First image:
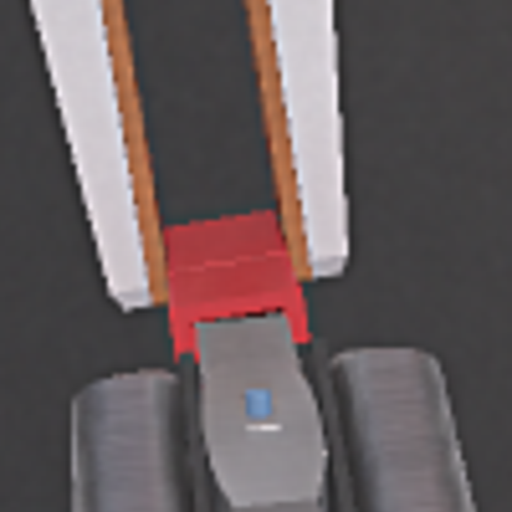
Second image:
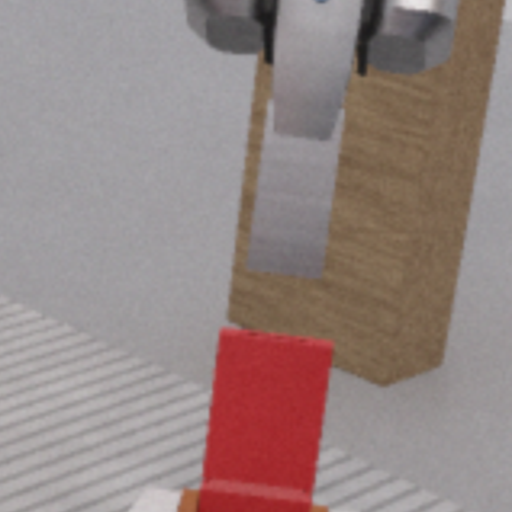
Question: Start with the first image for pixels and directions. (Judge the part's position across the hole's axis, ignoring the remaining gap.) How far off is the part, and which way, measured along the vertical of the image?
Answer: 1.2 mm toward the top

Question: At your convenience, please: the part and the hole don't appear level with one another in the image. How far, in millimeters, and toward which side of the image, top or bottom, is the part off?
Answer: Toward the top, 1.2 mm

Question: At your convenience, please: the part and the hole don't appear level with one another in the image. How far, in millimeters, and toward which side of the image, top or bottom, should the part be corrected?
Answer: Toward the bottom, 1.2 mm

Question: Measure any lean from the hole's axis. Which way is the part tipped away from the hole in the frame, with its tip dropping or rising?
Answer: rising
